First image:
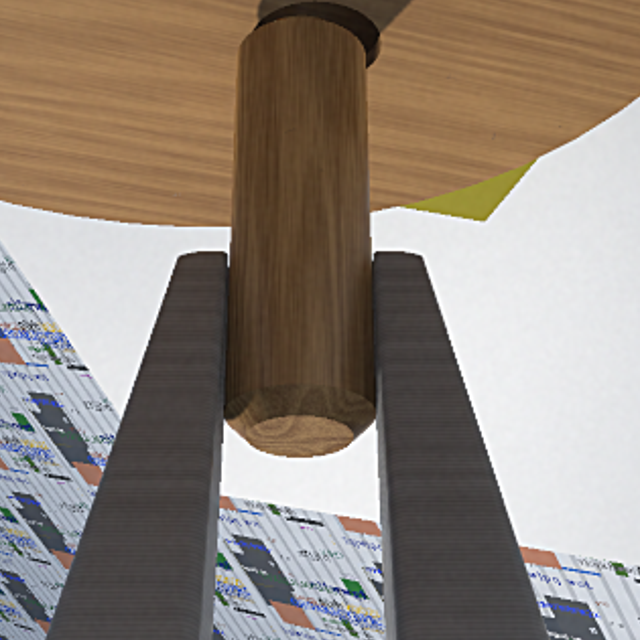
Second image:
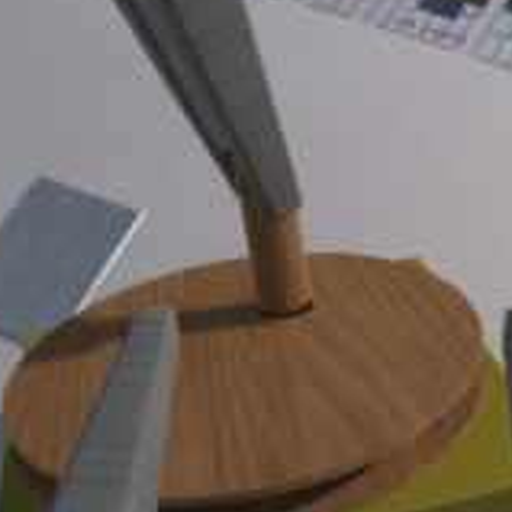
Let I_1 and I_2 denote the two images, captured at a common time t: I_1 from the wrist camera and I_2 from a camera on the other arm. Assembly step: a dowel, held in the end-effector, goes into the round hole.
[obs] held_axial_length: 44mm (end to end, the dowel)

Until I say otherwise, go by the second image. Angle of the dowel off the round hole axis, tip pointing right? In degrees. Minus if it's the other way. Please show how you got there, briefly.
Tip at [286, 307]
20 mm back along its center line: [273, 232]
If it were straight, that would be at [273, 232]
The difference has a component of 0.0 px right
At about 4.19 px/mm, that's 0.0 / 4.19 = 0.0 mm
Its back end leans asin(0.0 / 20) = 0° that way
=> 0
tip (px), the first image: [301, 44]
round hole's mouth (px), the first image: [315, 44]
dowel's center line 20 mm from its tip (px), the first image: [300, 206]
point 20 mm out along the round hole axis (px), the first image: [316, 205]
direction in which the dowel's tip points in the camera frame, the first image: [-0.01, -0.83, 0.56]
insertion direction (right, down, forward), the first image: [-0.01, -0.83, 0.56]
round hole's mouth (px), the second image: [286, 306]
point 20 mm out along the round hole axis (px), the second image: [273, 232]
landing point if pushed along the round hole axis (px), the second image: [286, 309]
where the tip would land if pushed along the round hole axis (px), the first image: [301, 39]
